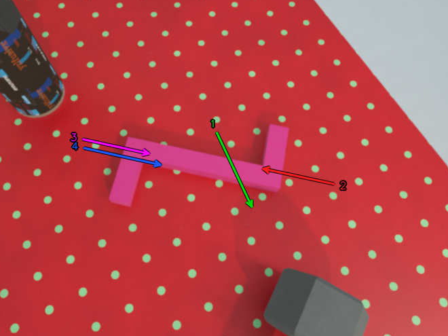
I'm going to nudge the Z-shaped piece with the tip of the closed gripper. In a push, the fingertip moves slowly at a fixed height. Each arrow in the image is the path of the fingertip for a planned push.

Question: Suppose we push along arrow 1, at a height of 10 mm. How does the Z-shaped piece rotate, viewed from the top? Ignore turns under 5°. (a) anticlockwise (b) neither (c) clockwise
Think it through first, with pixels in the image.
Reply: The push goes from (216, 132) to (251, 206).
In the image, it goes mostly down.
The center of mass is at (202, 164).
The push's line passes right of the center of mass.
Pushing down, right of the center of mass, turns it clockwise.
Answer: c
